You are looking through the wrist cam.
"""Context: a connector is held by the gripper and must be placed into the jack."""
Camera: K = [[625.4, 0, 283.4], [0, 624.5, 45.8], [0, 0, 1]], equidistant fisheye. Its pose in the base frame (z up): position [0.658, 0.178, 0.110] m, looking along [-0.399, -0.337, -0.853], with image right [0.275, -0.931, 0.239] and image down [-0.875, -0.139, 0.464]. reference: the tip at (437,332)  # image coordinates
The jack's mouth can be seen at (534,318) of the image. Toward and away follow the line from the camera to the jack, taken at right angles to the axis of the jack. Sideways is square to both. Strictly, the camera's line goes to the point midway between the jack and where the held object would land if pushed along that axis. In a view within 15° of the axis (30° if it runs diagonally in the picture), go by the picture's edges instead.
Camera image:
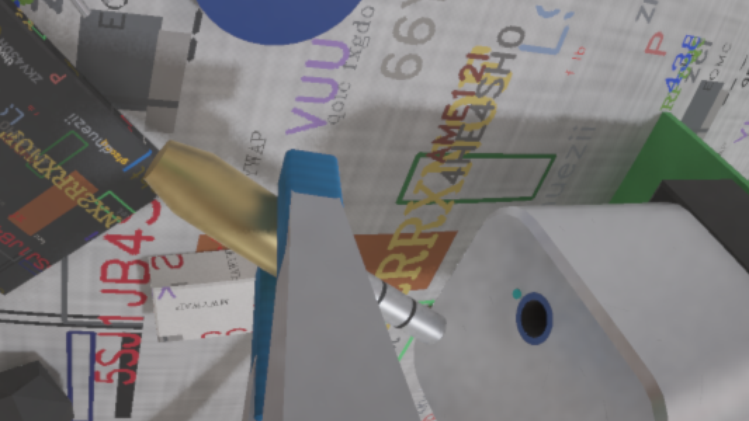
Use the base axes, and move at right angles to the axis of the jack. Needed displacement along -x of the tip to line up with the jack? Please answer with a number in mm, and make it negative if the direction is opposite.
-14

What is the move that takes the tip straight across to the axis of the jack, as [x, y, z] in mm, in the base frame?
[14.3, 0.0, 10.2]

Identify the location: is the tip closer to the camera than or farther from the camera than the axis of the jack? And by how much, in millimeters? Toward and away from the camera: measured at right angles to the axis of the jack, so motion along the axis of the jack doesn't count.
18 mm farther

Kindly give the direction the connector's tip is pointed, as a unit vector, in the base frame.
[-0.37, -0.88, 0.30]

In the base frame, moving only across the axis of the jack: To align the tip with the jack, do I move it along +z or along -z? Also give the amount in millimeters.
10 mm +z
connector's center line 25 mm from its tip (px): (338,275)
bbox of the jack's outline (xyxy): [520, 299, 547, 337]
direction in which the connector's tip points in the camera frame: [0.79, 0.58, 0.18]
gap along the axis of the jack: 9 mm
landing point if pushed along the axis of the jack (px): (474,327)
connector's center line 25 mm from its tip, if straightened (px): (318,341)
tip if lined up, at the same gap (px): (496,324)
